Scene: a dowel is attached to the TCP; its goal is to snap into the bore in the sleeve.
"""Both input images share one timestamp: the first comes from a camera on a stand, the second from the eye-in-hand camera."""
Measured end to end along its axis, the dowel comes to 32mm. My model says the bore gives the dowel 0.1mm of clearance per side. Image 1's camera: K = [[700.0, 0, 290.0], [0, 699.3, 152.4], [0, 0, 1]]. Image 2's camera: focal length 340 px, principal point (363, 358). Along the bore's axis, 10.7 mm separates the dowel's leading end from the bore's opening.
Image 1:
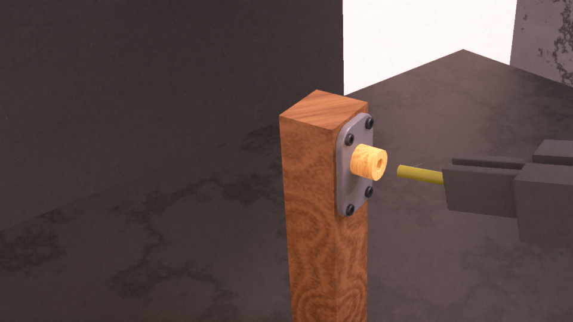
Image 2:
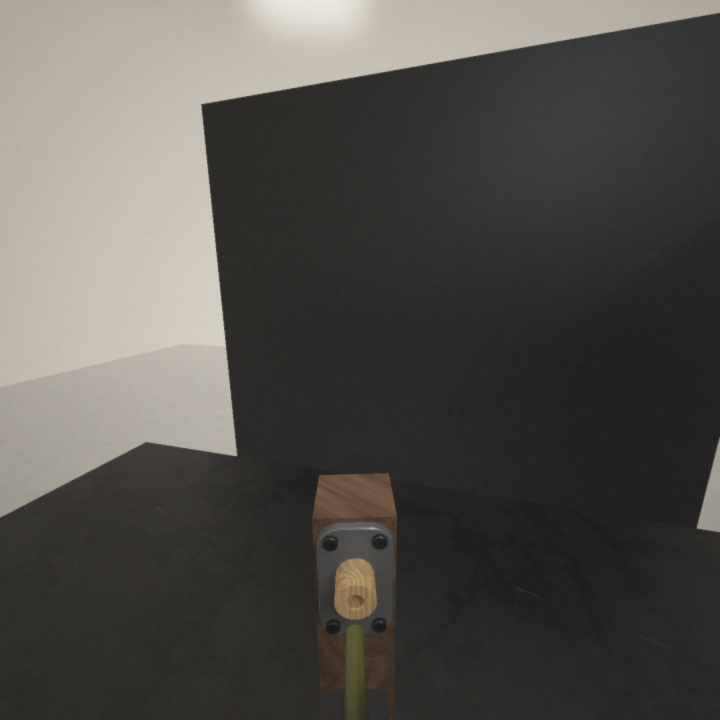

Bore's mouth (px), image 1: (379, 165)
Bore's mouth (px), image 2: (355, 602)
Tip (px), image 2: (354, 632)
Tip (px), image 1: (399, 170)
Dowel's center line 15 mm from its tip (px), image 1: (429, 176)
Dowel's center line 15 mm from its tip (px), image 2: (355, 681)
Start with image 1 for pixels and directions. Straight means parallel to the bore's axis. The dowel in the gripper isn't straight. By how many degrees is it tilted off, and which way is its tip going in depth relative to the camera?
4°, tip away from the camera
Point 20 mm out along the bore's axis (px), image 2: (356, 665)
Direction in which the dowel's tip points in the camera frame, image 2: [-0.03, -0.12, 0.99]
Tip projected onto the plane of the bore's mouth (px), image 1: (379, 164)
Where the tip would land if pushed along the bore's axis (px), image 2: (354, 601)
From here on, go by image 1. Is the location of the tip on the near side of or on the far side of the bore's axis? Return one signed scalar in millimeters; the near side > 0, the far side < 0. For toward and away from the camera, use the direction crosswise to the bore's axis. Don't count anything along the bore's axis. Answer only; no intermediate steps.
0.7
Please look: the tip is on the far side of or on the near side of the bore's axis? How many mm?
0.7 mm to the near side
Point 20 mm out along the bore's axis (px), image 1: (418, 176)
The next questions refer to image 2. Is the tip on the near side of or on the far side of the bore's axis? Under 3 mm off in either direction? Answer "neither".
neither
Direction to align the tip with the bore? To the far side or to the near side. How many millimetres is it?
0.6 mm to the far side
